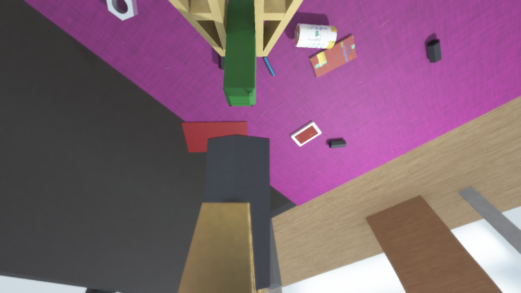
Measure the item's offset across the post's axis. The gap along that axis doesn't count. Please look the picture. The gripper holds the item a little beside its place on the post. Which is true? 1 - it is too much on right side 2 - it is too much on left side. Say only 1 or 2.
1
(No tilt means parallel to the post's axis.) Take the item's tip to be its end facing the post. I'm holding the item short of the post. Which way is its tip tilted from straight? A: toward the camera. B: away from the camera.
A
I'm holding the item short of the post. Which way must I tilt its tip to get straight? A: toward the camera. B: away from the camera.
B
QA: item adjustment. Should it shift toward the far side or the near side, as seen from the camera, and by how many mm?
Near side, 3.2 mm
